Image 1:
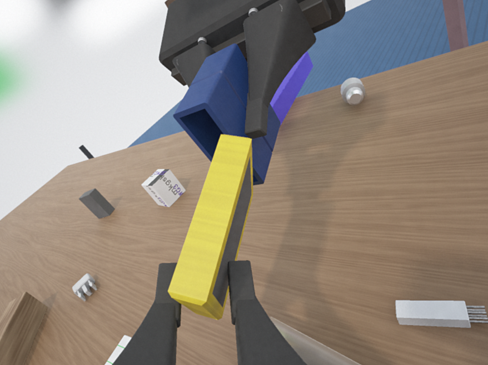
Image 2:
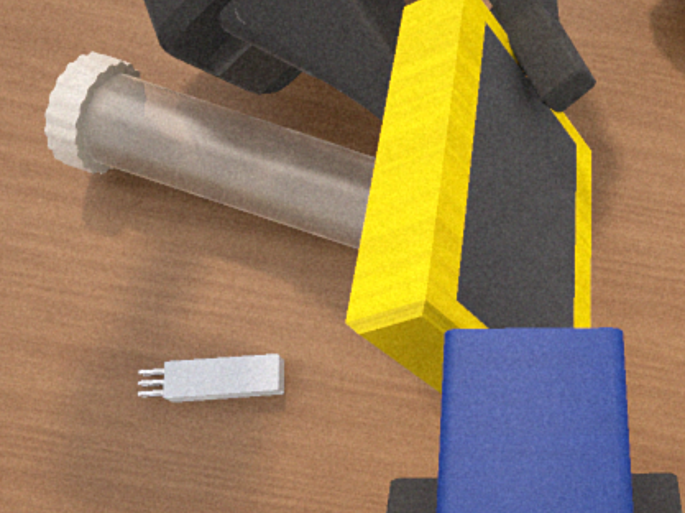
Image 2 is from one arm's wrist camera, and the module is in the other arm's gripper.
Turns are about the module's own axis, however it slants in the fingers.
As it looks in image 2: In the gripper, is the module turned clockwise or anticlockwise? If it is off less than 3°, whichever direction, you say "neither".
Clockwise
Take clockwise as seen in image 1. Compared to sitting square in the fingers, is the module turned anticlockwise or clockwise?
Anticlockwise
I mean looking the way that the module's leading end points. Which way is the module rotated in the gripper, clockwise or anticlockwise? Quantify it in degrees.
Anticlockwise, 9°
